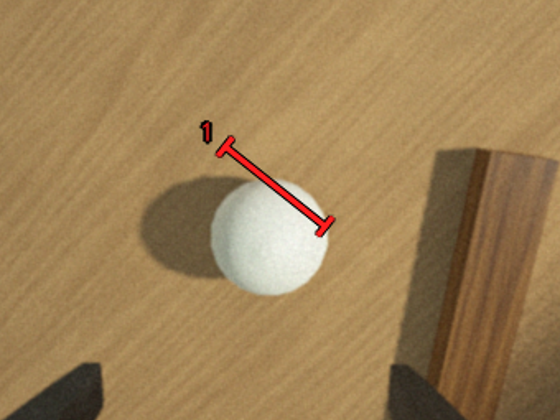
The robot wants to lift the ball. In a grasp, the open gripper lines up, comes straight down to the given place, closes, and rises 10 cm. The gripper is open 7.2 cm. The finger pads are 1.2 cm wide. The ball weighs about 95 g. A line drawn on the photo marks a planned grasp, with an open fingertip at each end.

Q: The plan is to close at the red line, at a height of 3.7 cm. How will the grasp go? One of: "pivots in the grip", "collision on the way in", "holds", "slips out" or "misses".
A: collision on the way in
